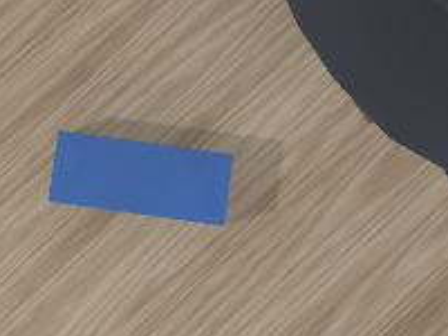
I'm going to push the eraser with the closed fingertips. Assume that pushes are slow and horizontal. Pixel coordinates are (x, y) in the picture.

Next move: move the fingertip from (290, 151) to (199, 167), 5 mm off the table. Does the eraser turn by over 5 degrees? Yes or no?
No
